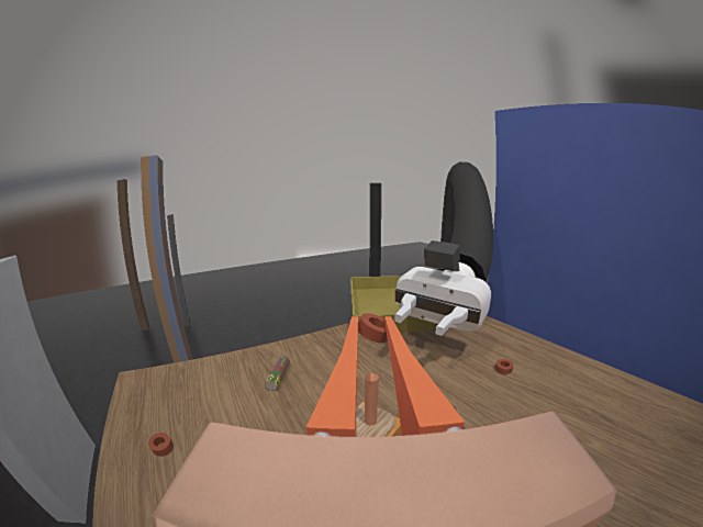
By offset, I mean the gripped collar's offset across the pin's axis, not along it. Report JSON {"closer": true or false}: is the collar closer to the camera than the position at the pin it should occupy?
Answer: {"closer": true}
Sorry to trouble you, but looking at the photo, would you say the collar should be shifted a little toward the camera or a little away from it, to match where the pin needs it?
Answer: away
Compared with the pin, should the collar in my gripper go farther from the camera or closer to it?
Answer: It should go farther from the camera.
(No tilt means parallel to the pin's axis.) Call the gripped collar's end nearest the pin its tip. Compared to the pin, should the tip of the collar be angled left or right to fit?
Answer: Right.
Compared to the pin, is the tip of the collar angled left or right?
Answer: Left.
